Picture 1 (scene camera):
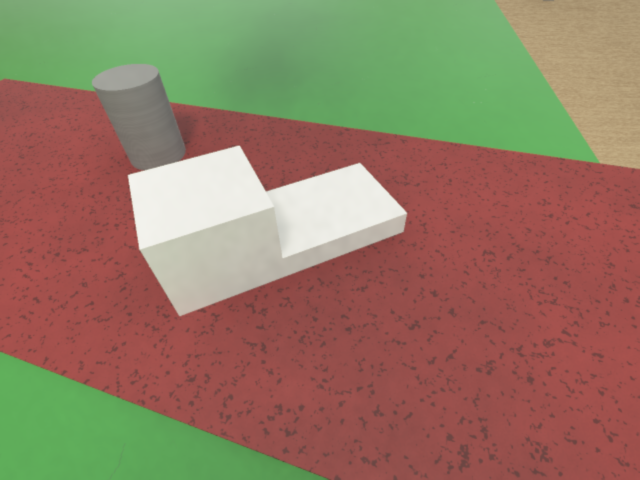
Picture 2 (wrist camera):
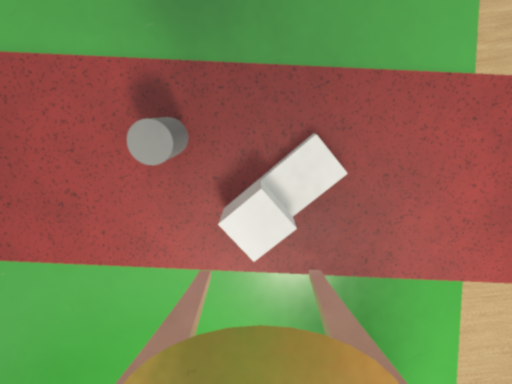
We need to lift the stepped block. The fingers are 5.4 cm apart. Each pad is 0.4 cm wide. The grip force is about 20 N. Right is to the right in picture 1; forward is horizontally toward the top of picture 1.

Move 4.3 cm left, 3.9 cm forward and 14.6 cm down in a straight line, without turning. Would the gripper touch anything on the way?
No.
